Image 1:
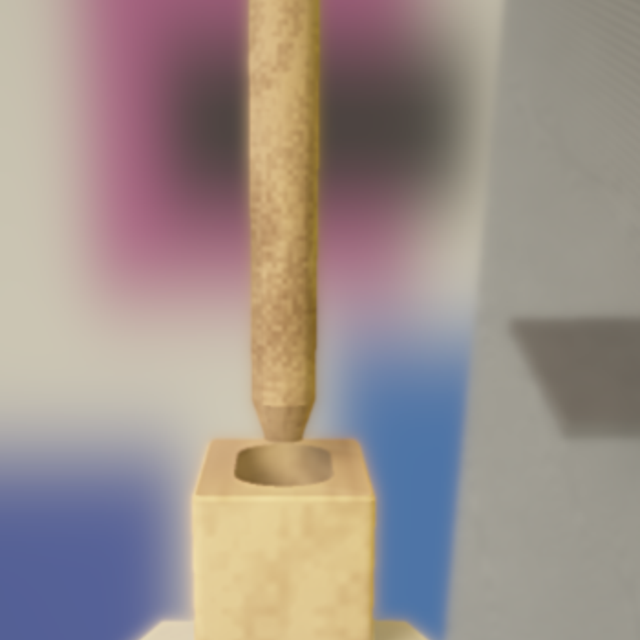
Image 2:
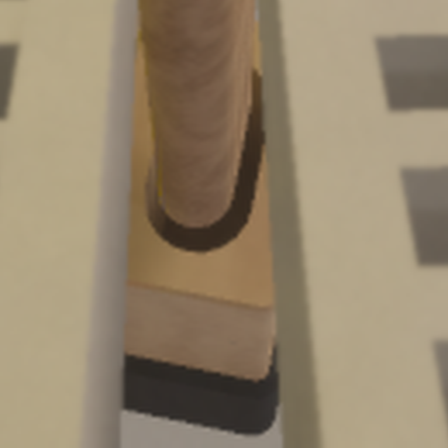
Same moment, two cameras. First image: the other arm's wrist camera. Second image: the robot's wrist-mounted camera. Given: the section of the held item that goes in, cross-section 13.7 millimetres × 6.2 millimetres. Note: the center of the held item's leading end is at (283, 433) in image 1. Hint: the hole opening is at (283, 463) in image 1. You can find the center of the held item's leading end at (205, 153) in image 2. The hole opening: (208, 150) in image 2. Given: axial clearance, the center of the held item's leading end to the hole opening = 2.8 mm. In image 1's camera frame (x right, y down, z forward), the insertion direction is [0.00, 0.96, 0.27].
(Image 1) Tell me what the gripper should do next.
It's lined up and straight, so slide it straight in.
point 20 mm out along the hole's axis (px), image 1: (283, 250)
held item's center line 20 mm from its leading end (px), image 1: (284, 218)
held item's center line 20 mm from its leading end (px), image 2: (204, 88)
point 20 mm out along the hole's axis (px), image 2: (207, 86)
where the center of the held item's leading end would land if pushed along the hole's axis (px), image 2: (205, 161)
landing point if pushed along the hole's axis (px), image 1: (283, 461)
